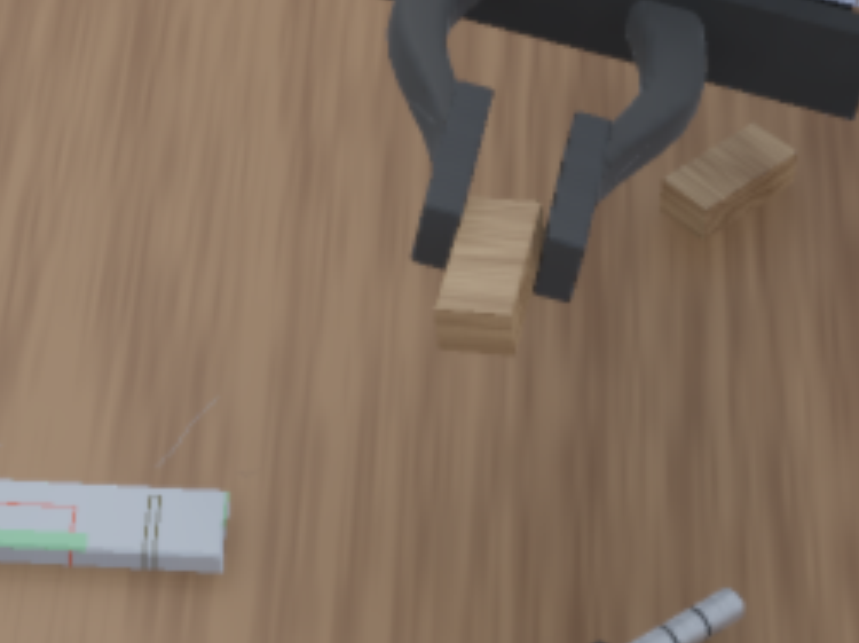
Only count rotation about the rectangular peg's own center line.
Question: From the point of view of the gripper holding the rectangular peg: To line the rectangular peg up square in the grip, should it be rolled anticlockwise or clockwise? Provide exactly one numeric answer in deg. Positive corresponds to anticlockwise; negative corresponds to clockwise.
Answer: 15
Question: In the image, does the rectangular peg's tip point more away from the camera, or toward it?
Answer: Toward
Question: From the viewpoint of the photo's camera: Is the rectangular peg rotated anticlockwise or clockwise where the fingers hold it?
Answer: Anticlockwise
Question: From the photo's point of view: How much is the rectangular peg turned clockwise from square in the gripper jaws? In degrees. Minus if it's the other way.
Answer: -15
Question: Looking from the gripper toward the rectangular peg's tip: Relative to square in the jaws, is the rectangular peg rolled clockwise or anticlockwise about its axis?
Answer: Clockwise
